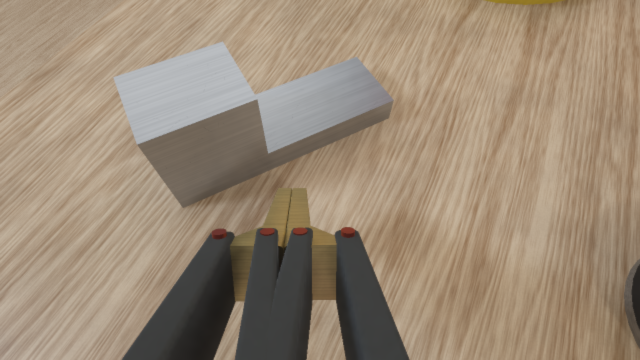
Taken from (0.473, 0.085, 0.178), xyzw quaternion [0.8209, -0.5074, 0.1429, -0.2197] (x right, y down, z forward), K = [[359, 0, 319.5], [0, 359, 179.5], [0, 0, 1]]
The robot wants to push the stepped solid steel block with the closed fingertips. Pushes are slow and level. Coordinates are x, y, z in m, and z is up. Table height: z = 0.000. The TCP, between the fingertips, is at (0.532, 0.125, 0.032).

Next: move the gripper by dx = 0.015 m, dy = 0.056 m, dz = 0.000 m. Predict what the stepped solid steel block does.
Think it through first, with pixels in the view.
The push goes from (292, 209) to (208, 140).
In the view, it goes mostly left.
The center of mass is at (241, 122). Projected to the push's height, it's at (238, 111).
The push's line passes below the center of mass.
Pushing left, below the center of mass, turns it clockwise.
Answer: It slides, and turns clockwise by about 15° (seen from above).
